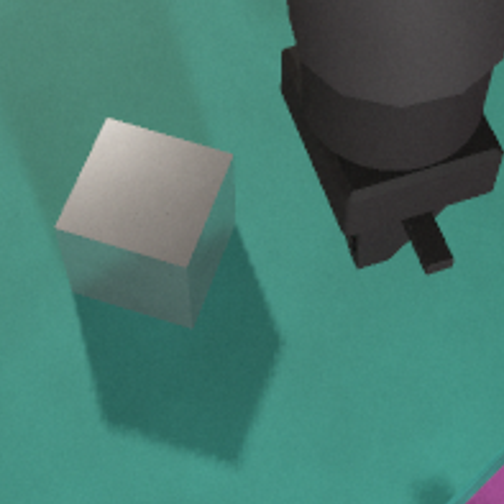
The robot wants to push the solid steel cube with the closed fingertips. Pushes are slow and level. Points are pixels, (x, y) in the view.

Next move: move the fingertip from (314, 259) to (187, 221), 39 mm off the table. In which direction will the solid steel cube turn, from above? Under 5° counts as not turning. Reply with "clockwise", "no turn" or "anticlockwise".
no turn
